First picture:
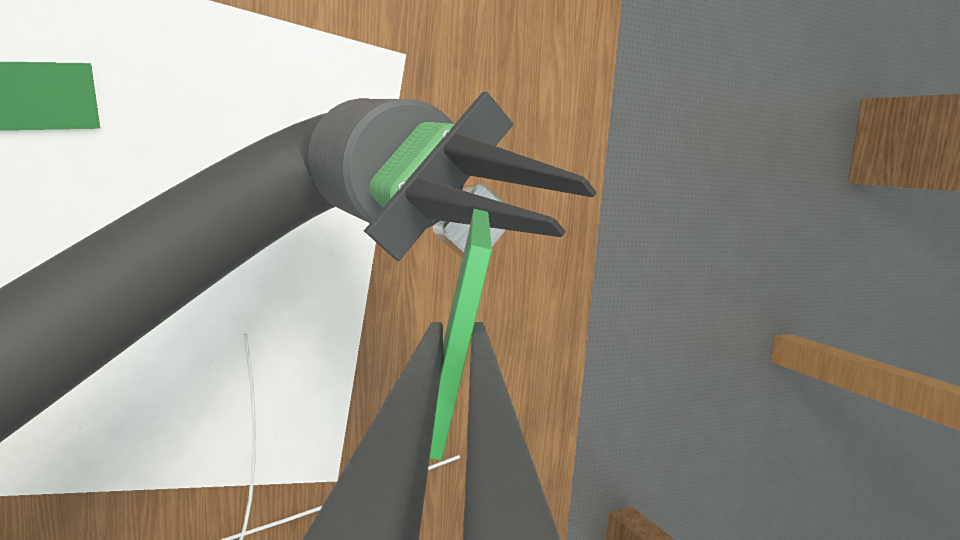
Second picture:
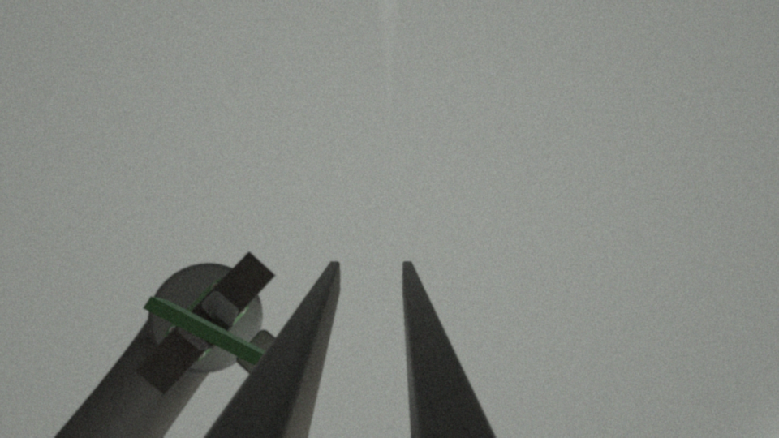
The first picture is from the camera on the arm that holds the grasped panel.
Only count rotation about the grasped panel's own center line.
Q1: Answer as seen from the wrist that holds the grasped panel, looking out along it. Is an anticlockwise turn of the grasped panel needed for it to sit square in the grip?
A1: Yes
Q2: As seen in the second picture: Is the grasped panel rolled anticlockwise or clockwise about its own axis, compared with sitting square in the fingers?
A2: Anticlockwise
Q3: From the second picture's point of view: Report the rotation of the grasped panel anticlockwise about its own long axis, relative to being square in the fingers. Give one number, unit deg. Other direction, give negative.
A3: 13
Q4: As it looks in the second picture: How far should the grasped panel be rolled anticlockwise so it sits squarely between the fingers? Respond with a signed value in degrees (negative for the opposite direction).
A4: -13
